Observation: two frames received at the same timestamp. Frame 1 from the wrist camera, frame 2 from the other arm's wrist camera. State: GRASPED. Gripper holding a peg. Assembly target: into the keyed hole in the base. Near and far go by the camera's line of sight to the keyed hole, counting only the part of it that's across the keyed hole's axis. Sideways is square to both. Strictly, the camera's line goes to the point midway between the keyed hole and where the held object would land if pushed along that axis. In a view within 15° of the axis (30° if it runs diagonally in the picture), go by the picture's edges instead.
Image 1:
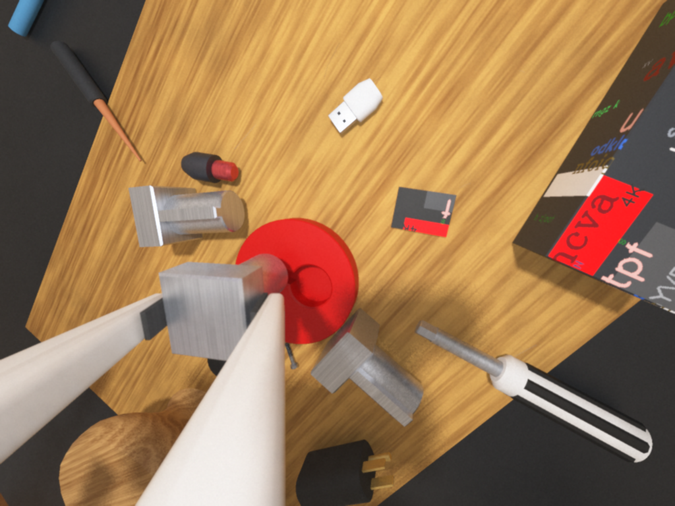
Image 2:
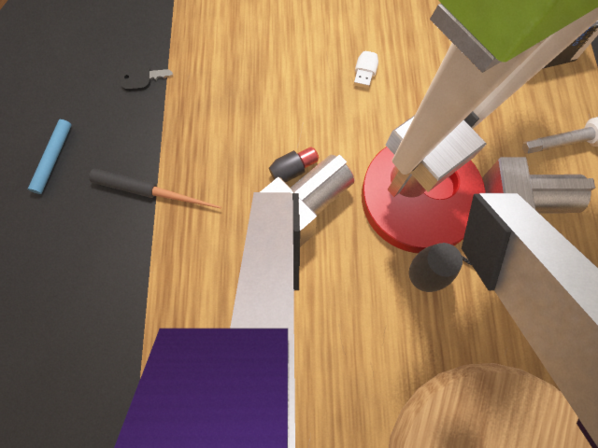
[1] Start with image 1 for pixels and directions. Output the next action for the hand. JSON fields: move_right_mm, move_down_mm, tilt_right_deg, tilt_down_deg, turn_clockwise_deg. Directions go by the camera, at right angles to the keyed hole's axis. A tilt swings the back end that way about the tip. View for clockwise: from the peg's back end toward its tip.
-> {"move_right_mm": 21.4, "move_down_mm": 10.1, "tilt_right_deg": -3, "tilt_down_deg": -3, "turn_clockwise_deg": 18}

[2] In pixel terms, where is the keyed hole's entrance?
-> [309, 286]

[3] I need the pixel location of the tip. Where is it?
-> [268, 274]

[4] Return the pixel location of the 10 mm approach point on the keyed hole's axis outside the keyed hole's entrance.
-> [304, 291]

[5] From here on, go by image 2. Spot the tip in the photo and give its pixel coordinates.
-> [409, 179]

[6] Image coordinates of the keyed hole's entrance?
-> [438, 180]

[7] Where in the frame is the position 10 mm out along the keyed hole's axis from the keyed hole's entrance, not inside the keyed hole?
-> [442, 173]

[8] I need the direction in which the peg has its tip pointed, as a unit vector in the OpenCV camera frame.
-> [-0.04, 0.30, 0.95]

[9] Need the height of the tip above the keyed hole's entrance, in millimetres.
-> 13

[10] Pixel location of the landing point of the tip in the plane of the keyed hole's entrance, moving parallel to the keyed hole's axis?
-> [405, 187]

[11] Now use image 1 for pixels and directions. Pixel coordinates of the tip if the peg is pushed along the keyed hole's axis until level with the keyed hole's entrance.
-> [277, 269]

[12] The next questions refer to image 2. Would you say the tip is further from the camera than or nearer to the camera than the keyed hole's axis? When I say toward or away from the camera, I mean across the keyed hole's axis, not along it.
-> Nearer

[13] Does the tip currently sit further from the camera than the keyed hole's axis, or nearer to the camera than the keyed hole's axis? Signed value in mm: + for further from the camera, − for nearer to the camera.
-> -17
